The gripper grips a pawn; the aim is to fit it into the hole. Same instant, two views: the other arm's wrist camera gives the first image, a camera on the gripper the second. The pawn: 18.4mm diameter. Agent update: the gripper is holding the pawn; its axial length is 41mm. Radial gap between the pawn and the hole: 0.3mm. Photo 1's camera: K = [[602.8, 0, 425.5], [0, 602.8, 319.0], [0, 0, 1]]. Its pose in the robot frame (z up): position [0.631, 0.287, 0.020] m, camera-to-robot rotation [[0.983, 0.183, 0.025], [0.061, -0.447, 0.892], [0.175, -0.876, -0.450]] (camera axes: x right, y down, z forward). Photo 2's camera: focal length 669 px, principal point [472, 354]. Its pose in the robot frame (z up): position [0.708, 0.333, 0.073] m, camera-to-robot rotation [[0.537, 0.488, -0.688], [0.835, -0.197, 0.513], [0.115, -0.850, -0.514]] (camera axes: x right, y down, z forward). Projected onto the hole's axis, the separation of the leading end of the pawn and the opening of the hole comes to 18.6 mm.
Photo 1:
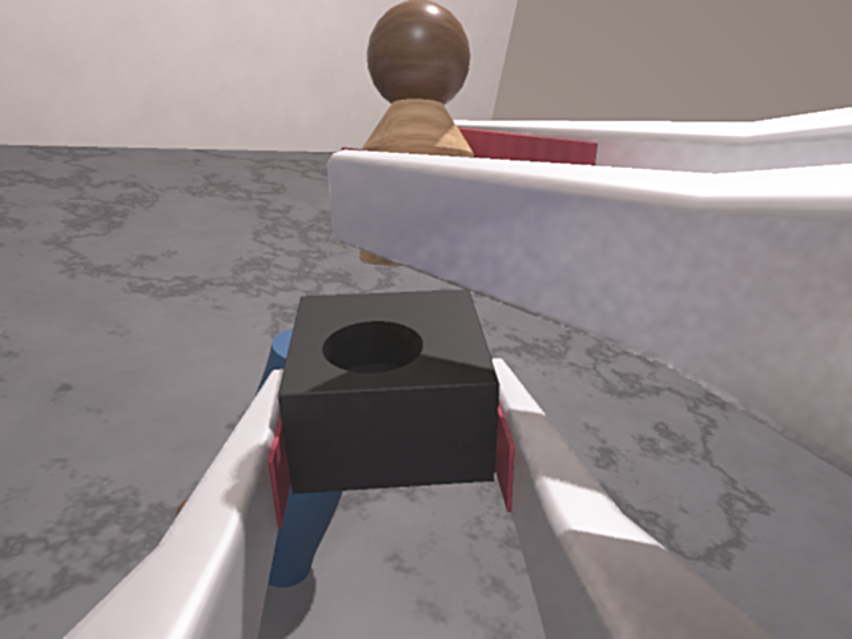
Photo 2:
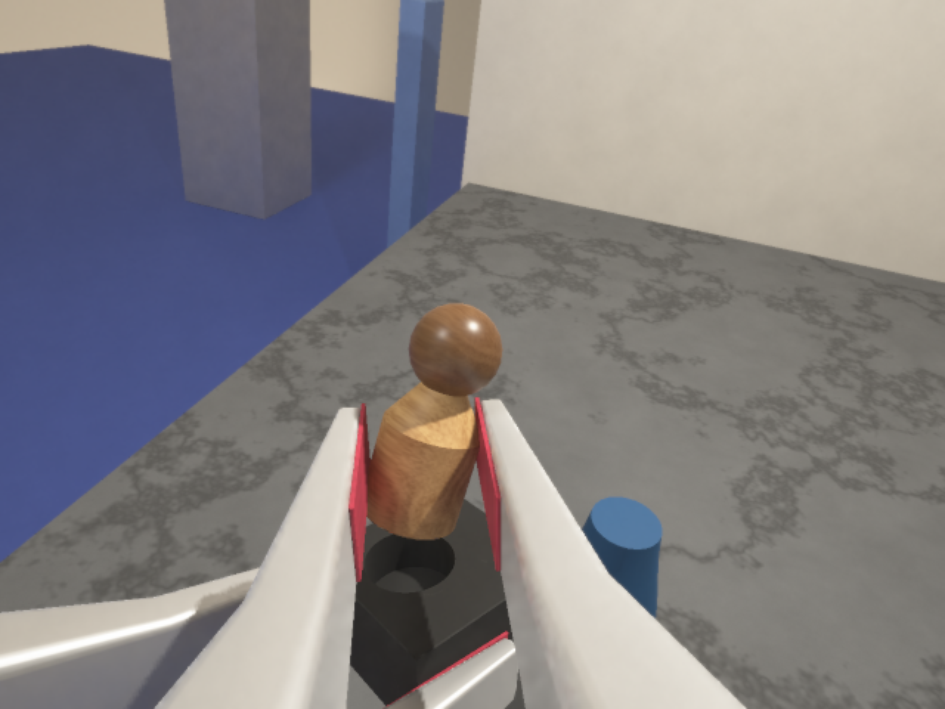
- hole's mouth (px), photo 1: [373, 345]
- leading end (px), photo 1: [414, 263]
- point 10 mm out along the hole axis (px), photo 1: [370, 297]
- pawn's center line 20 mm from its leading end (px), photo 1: [417, 140]
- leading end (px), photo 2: [407, 514]
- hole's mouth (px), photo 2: [409, 559]
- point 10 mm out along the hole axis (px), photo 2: [407, 521]
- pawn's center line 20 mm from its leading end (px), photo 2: [436, 416]
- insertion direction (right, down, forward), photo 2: [0.01, 0.92, 0.40]
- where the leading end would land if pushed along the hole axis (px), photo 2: [412, 591]
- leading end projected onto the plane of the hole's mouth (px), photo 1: [416, 357]
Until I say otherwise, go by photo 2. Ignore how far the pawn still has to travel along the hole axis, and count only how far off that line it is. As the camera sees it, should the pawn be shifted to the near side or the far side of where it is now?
the far side
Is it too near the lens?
Yes
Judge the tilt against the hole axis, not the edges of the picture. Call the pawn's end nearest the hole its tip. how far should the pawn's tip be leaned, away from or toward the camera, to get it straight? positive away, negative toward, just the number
+9°
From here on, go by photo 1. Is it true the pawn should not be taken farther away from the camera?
No
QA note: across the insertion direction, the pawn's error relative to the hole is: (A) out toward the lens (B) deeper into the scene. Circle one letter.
A
